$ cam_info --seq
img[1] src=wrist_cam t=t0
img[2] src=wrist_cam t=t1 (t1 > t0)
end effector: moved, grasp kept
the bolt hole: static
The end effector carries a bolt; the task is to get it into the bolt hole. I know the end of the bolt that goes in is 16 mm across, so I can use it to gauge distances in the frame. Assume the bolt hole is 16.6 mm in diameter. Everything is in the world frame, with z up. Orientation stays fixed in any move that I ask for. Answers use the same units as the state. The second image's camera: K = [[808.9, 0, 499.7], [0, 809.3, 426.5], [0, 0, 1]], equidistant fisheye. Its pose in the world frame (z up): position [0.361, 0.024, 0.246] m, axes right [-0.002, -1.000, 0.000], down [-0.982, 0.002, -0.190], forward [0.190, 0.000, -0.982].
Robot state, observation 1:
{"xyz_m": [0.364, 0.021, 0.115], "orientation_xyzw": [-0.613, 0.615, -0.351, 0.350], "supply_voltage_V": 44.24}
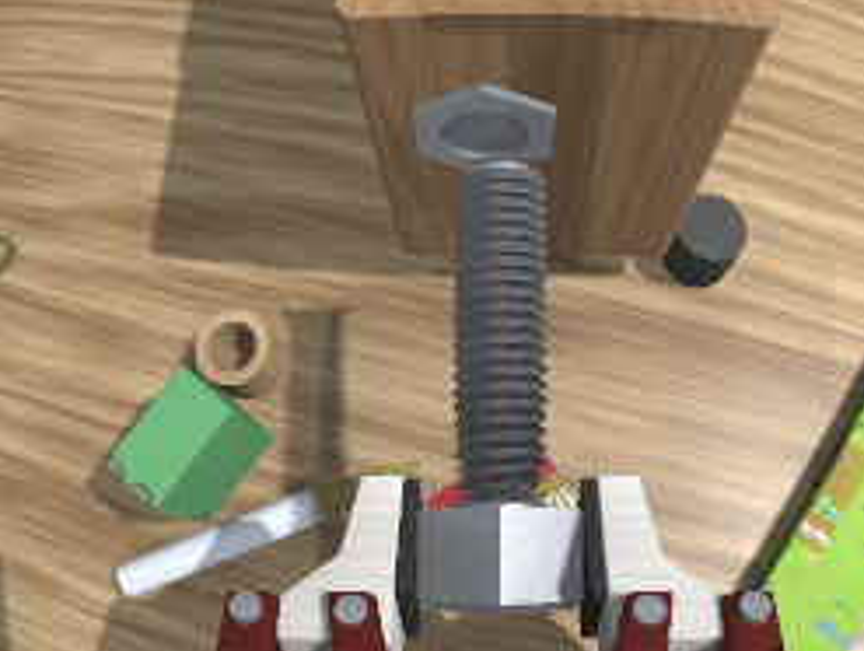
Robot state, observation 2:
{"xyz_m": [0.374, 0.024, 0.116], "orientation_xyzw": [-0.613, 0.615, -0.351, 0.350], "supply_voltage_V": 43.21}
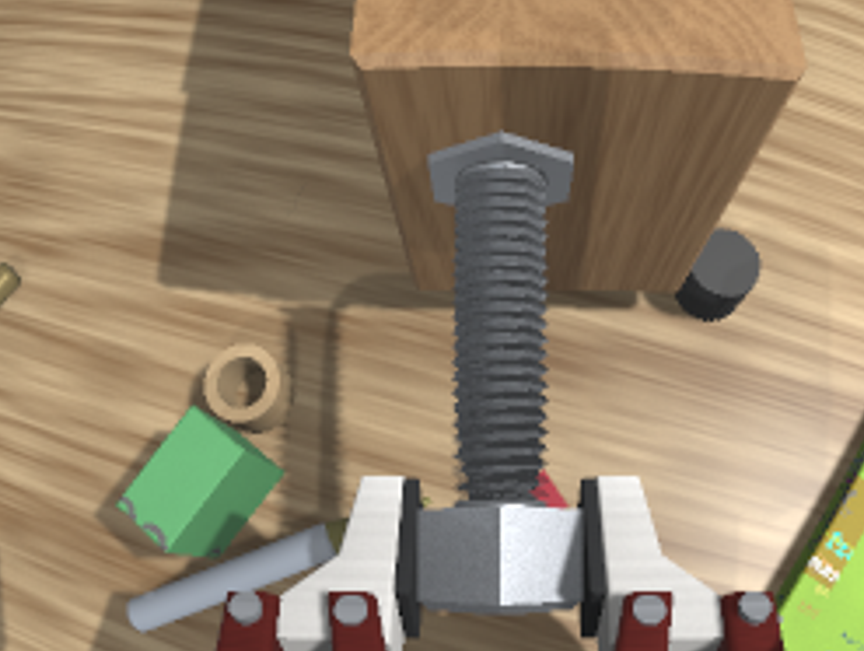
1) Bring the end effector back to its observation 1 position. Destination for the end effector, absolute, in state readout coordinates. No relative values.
[0.364, 0.021, 0.115]
